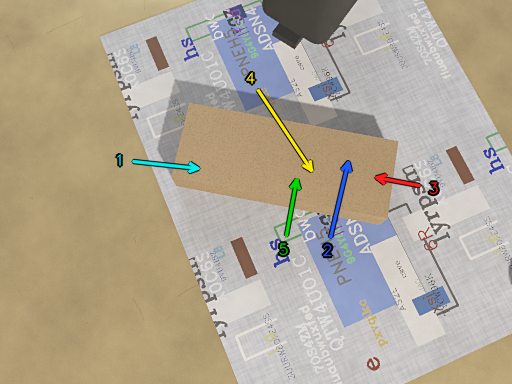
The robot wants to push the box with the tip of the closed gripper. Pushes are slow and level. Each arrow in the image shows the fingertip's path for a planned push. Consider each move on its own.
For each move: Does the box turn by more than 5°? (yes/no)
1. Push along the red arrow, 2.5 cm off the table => no
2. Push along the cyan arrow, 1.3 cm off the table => no
